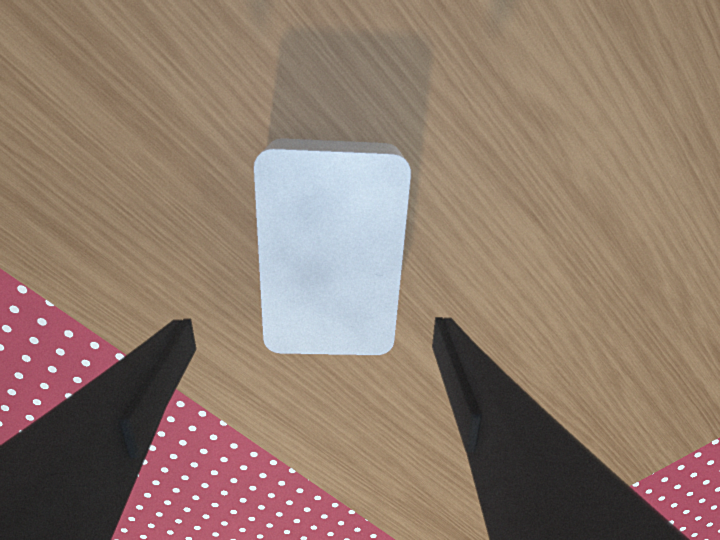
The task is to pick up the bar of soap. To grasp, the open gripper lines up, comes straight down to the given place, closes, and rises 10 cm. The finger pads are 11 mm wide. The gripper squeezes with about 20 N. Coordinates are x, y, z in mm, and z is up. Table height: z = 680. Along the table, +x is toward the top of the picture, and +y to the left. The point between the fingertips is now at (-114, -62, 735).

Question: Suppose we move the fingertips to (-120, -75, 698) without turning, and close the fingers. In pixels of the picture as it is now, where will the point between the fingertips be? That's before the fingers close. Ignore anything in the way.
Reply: (358, 290)

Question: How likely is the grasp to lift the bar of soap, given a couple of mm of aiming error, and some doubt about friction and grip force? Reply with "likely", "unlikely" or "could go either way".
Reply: could go either way

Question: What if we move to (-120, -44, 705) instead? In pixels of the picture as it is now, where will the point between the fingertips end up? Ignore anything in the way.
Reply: (272, 302)

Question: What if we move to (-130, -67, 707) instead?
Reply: (336, 326)

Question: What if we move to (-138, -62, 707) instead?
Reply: (324, 345)

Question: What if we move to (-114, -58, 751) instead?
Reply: (295, 368)
